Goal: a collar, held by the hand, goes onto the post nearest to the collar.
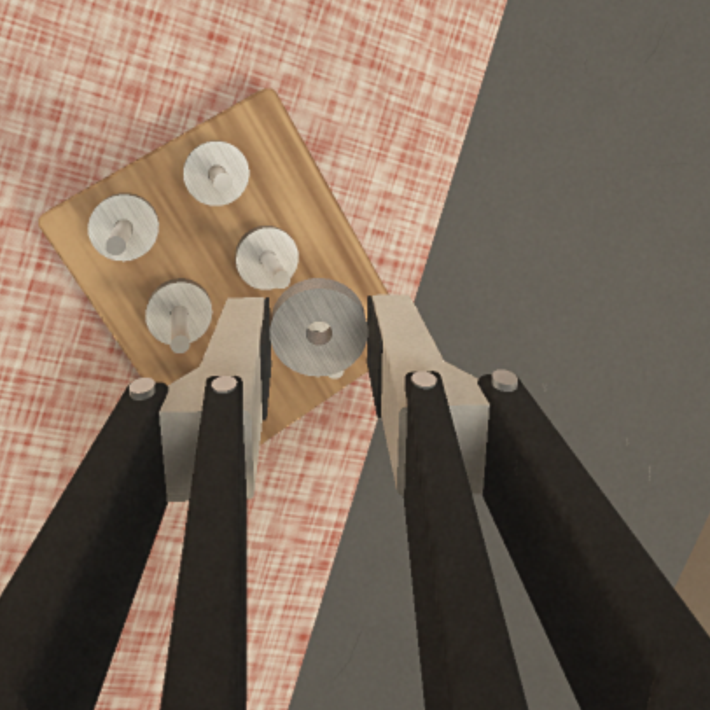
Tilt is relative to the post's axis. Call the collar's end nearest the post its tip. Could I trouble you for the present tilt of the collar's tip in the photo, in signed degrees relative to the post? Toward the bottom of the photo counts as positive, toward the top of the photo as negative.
-10°

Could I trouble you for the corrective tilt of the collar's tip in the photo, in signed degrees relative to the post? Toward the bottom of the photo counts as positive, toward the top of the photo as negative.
+10°

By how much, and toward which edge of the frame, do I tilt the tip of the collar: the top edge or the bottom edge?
10° toward the bottom edge

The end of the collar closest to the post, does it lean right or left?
It leans right.

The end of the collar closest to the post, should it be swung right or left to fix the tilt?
It should be swung left.

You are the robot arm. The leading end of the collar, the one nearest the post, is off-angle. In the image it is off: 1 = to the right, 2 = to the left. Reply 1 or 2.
1

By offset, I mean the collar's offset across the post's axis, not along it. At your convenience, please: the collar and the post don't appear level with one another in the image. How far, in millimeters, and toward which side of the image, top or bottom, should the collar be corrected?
Toward the bottom, 2.6 mm

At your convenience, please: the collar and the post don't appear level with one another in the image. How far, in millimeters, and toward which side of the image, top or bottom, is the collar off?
Toward the top, 2.6 mm

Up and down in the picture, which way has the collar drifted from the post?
Up
